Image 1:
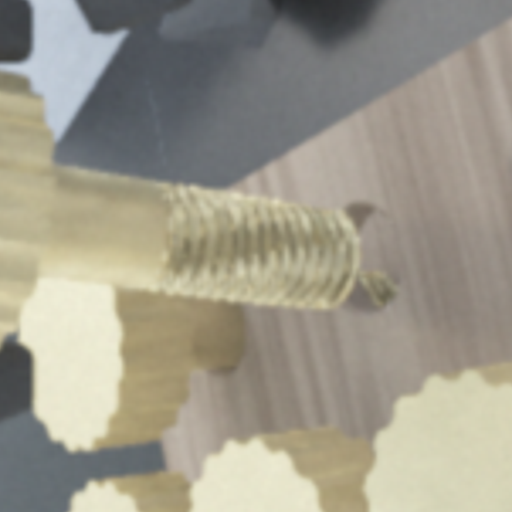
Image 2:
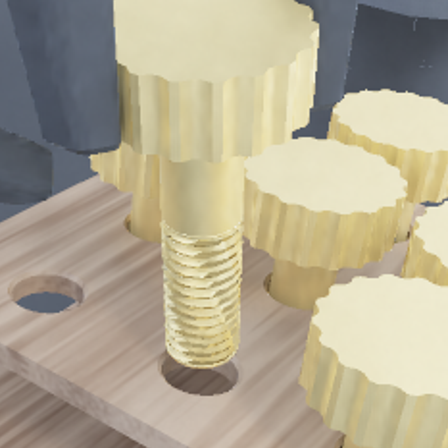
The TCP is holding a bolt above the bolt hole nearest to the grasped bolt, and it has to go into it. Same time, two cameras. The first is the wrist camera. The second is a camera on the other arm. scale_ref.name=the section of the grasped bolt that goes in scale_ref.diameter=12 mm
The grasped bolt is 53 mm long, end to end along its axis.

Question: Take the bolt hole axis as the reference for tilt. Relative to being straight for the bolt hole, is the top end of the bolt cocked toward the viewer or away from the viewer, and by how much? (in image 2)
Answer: Toward the viewer, 7.6°
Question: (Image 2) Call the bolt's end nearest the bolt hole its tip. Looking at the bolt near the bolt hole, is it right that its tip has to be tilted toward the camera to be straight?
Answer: Yes
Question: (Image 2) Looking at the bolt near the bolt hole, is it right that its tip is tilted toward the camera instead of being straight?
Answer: No
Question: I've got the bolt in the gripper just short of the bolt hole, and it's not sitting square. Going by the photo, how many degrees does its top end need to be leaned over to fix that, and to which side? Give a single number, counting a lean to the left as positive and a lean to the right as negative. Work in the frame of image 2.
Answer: -5.8°
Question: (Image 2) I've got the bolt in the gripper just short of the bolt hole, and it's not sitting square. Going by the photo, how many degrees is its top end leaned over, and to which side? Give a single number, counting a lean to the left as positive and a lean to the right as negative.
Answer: 5.8°
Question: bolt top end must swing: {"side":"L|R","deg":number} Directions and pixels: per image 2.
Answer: {"side":"R","deg":5.8}
